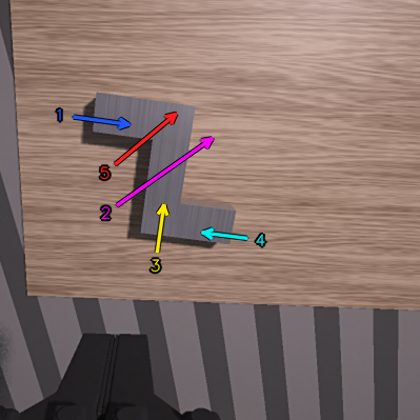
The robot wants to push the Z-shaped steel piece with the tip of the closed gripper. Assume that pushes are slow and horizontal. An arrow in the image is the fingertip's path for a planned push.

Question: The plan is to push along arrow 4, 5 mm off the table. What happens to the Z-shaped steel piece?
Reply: It slides, and turns clockwise by about 15° (seen from above).
